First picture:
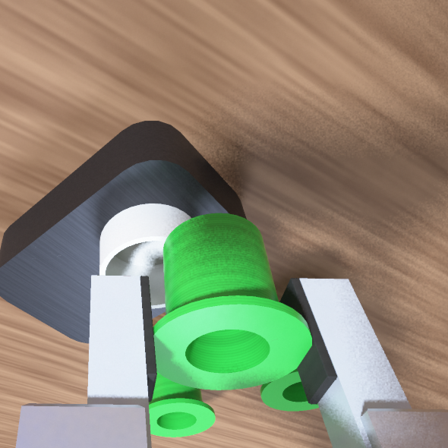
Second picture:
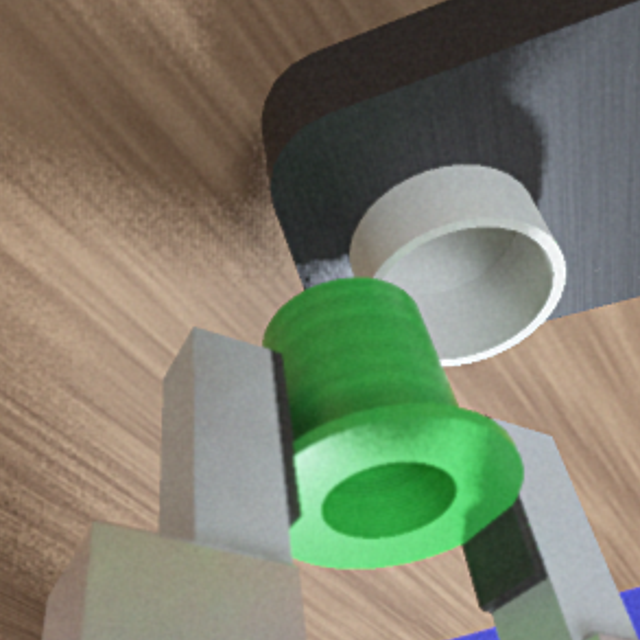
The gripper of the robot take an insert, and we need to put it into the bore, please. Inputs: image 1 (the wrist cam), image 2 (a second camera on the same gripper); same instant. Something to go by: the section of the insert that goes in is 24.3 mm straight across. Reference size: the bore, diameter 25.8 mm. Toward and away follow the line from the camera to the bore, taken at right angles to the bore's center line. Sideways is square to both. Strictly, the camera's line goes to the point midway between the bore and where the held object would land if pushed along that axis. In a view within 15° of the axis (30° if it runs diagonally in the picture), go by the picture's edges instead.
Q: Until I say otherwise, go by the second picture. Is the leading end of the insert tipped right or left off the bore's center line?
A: Left
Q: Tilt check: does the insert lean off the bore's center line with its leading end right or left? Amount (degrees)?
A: Left, 3°
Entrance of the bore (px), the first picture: (152, 275)
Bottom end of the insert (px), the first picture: (212, 250)
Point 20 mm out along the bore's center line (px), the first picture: (157, 336)
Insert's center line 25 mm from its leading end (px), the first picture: (224, 334)
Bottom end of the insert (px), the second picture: (341, 339)
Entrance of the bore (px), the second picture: (461, 299)
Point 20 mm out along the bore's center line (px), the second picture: (500, 400)
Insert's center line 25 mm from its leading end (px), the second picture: (379, 473)
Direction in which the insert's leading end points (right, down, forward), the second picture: [-0.05, -0.72, 0.69]
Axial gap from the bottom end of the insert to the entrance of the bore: 2.4 mm
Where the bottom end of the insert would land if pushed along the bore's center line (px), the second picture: (339, 329)
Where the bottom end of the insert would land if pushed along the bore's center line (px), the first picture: (210, 243)
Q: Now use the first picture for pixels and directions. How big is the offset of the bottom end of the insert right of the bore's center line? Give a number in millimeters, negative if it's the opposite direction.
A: 16.1
